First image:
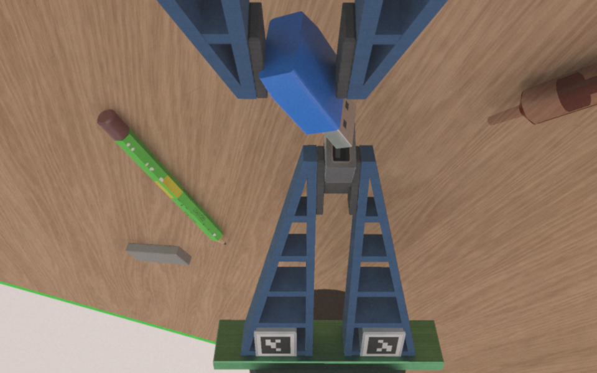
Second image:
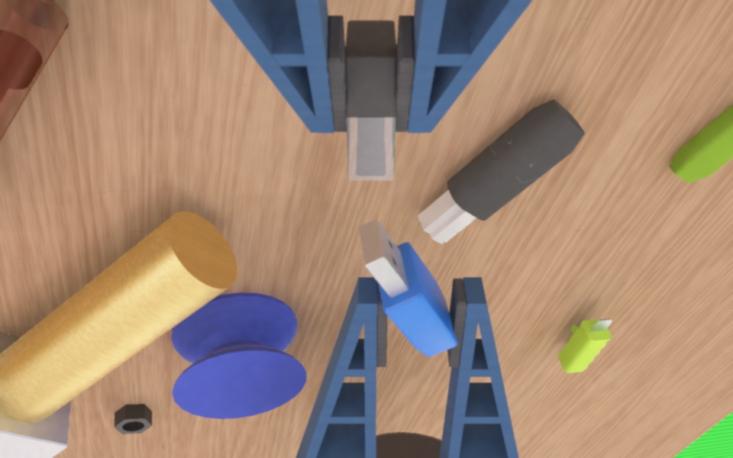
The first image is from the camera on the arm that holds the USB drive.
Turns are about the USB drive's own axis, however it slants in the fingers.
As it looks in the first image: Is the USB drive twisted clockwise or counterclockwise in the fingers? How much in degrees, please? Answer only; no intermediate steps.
8.4° clockwise
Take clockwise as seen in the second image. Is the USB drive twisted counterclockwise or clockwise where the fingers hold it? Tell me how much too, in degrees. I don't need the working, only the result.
8.4° counterclockwise
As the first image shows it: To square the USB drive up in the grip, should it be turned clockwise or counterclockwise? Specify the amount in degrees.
8.4° counterclockwise
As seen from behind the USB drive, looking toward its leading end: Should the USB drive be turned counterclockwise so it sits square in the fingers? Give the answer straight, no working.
Yes
